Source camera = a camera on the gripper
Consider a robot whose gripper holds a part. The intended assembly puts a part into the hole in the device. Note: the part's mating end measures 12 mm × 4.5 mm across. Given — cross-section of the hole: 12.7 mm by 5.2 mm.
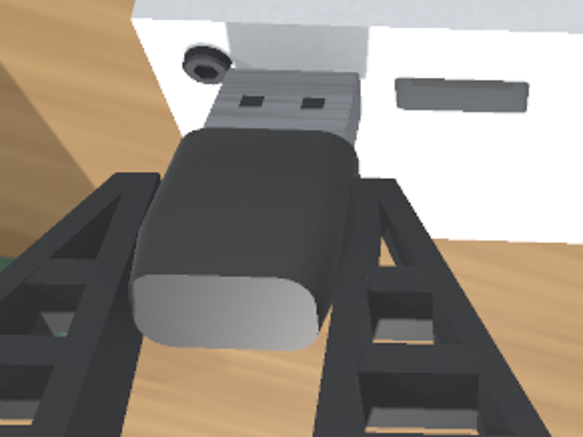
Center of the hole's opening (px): (461,95)
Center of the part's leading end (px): (296,90)
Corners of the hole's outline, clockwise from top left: (393,76), (530,81), (526,113), (396,109)
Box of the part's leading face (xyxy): [227, 67, 362, 113]
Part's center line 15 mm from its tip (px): (264,188)
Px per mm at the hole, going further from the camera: 6.3
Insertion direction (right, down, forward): [0.03, -0.87, 0.49]
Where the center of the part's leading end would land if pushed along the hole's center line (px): (298,73)
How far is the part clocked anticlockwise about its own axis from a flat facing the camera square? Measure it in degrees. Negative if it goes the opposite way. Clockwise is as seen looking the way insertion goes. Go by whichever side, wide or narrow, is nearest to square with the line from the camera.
20
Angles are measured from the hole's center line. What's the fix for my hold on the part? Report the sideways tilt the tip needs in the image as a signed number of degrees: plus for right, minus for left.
-3°
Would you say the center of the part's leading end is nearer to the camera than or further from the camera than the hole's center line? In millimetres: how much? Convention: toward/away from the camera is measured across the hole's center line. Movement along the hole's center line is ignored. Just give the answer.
1 mm nearer
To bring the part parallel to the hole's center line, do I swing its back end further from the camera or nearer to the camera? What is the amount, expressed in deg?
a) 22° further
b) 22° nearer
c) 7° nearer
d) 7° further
a
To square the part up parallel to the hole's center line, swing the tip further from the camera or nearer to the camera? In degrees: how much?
22° nearer
